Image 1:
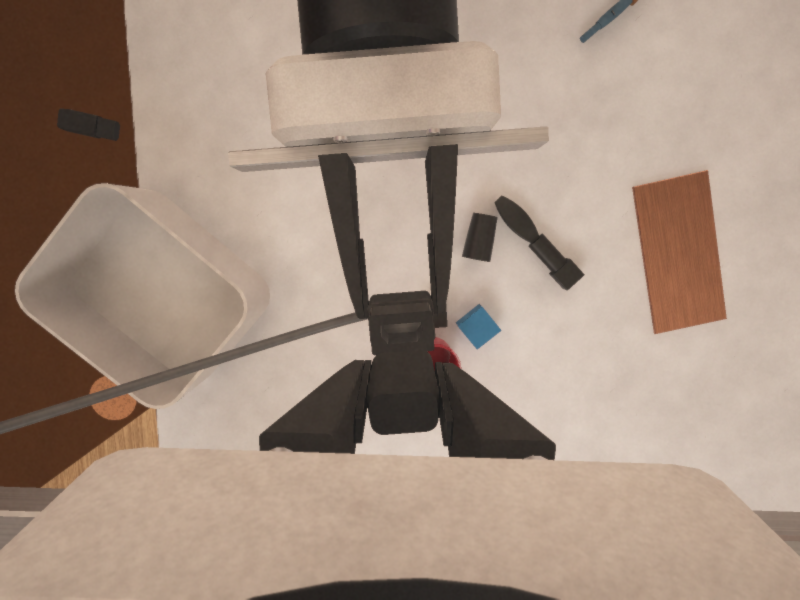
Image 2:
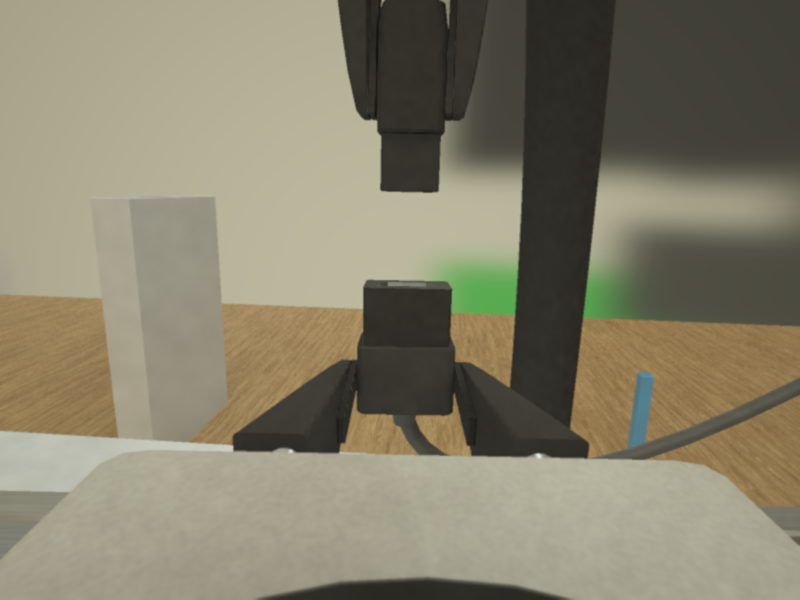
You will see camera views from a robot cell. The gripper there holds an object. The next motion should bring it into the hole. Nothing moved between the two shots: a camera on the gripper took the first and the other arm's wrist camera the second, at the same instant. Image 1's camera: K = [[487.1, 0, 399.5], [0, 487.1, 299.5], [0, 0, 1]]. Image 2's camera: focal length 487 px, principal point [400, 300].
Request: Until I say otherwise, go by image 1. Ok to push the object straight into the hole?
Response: Yes. It's lined up and straight, so guide it straight in.
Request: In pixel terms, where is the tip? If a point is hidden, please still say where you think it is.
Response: [402, 353]
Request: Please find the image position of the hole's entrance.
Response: [401, 333]
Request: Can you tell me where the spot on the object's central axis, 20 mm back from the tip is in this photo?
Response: [402, 375]
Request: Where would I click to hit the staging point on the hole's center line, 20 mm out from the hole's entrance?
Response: [402, 349]
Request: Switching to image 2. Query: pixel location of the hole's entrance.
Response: [407, 284]
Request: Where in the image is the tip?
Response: [409, 191]
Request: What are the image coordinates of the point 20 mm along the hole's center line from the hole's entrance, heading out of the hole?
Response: [409, 209]
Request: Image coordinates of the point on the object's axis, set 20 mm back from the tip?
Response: [411, 111]
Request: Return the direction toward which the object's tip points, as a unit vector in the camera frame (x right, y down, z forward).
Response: [-0.02, 0.98, 0.18]
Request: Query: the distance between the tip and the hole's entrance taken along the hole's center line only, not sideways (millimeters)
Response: 24.5
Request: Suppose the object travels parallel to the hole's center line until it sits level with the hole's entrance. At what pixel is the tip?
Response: [407, 284]
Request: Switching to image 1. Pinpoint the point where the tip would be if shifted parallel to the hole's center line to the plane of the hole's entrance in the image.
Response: [401, 333]
